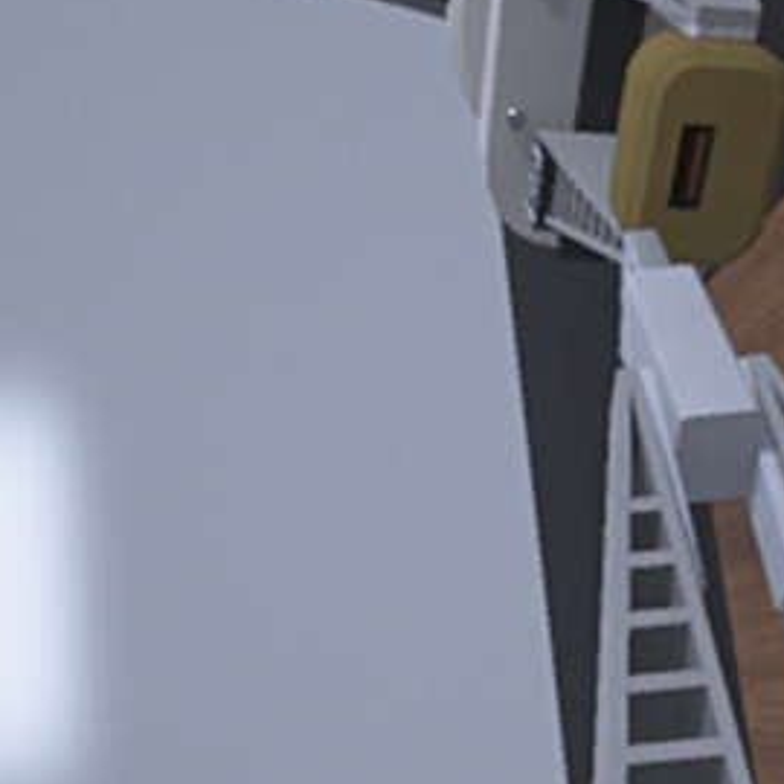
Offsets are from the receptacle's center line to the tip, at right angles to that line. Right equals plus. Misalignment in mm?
-7 mm

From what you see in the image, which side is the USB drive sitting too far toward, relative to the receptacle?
The left

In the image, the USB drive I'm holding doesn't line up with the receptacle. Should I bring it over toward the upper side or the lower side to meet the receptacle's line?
upper

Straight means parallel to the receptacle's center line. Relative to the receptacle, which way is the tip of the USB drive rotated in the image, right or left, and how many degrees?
Left, 3.2 degrees

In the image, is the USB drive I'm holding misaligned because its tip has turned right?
No

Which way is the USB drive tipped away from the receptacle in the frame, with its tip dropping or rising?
rising

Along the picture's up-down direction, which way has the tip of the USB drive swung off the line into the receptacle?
Upward

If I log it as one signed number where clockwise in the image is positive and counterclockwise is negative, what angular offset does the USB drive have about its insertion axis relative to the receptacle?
-9.1°
